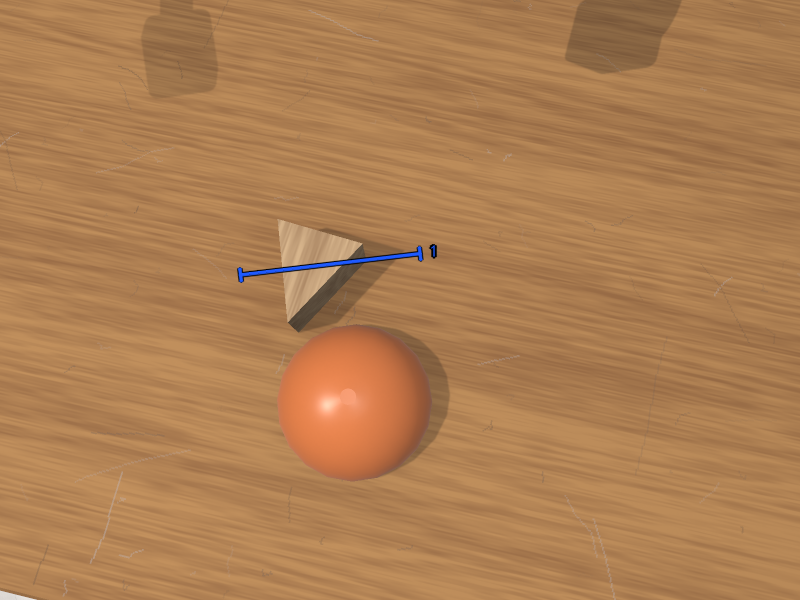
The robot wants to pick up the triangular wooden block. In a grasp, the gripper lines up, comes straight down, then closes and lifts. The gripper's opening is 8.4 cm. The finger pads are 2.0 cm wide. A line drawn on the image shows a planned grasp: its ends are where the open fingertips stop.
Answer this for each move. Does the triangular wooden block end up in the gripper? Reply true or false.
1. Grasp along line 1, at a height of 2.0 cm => true
